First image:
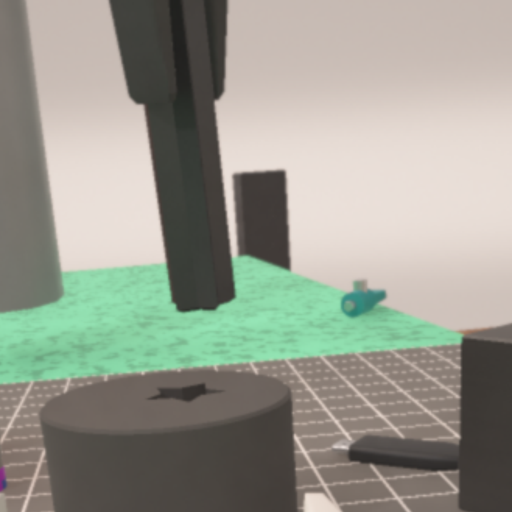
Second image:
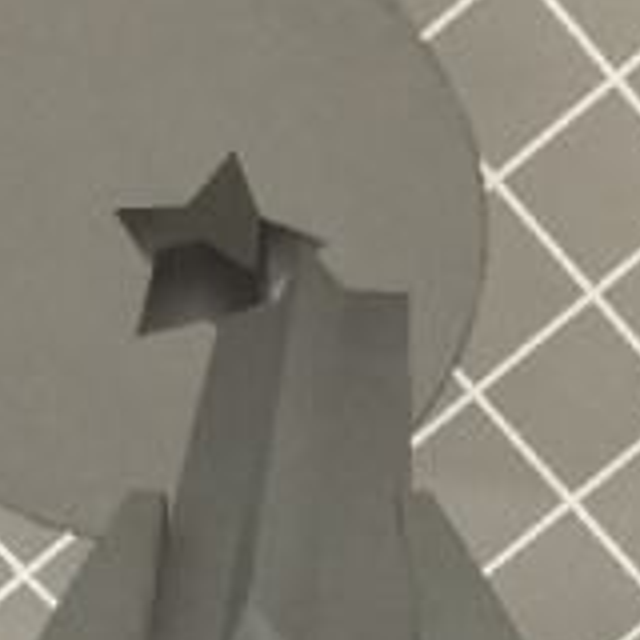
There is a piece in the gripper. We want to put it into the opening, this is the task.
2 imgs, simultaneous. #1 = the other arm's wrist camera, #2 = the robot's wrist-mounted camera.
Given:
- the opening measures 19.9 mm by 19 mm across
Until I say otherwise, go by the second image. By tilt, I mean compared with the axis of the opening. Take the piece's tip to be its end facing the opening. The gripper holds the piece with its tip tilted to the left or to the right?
The tip is tilted to the right.

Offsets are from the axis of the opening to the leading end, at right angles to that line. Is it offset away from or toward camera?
Away

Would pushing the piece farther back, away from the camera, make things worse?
Yes

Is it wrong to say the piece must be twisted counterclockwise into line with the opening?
Yes

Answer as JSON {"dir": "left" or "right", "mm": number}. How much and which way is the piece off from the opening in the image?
{"dir": "right", "mm": 8.1}

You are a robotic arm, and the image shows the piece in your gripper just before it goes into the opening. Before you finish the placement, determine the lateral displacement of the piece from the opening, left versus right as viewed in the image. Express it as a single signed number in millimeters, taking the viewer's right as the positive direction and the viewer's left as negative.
+8.1 mm
